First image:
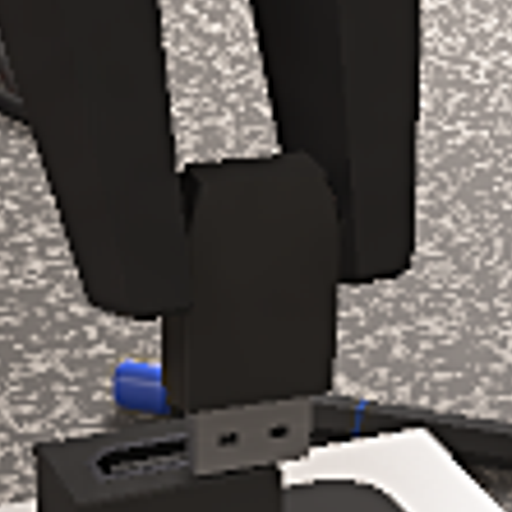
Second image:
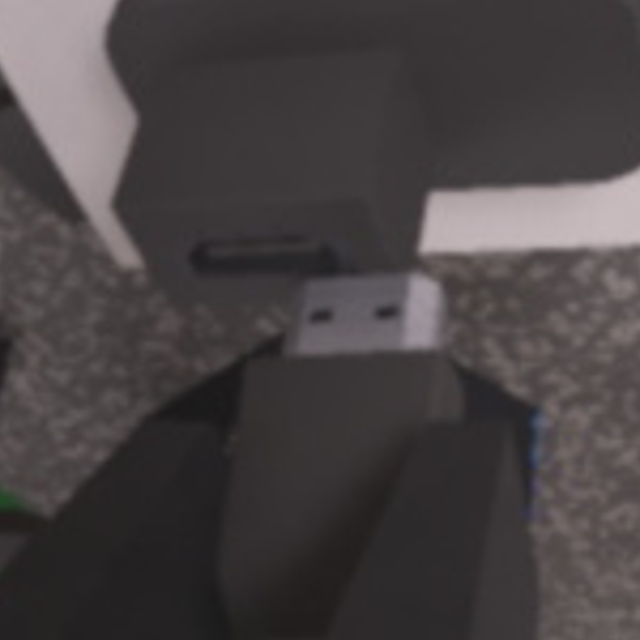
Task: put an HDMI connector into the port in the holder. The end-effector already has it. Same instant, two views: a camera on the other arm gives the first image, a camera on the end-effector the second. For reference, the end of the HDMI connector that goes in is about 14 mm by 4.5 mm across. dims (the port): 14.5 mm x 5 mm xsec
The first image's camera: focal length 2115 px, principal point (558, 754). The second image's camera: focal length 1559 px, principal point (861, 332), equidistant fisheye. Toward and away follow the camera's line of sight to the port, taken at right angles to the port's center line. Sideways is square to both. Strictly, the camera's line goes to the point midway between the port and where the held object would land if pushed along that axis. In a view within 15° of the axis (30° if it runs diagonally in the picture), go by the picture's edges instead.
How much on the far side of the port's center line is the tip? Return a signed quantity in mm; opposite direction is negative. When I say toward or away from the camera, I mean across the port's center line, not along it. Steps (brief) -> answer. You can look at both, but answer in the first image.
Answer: The first image: tip at (245, 458), port at (157, 454)
The second image: tip at (366, 288), port at (260, 255)
Let g be the gap along the axis, d the offset away from the first image's camera, and s the offset to the right in the first image
s ≈ 10.1 mm
In the first image it looks -0.6 mm out along the axis: 0.87 g + 0.48 d - 0.01 s = -0.6
In the second image it looks 0.6 mm out along the axis: 0.82 g - 0.57 d - 0.07 s = 0.6
Solving: g = 0.4 mm, d = -1.7 mm
Final answer: -1.7

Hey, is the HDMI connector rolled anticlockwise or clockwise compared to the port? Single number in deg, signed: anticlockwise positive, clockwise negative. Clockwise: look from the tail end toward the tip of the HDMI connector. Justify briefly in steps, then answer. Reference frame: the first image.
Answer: Across its tip, its midline runs from (188, 467) to (301, 450)
Matched to the port, that would run from (188, 467) to (301, 450)
So it's rolled about 0°
Final answer: 0

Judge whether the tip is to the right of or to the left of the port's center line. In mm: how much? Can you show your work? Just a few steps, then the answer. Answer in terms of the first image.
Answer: Tip at (245, 458), port at (157, 454)
Gap along the axis ≈ 0.4 mm
Pushed straight in, it lands at (245, 461)
Its miss has a component of 87.7 px to the right
Scale that way ≈ 8.72 px/mm
Offset = 87.7 / 8.72 = 10.1 mm
Final answer: right, 10.1 mm
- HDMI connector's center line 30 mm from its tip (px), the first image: (253, 213)
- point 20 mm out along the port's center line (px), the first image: (152, 293)
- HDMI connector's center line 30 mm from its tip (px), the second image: (328, 595)
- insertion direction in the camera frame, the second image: [-0.03, -0.83, 0.56]
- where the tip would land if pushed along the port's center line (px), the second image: (367, 285)

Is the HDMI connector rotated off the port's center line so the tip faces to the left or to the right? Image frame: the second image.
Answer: left
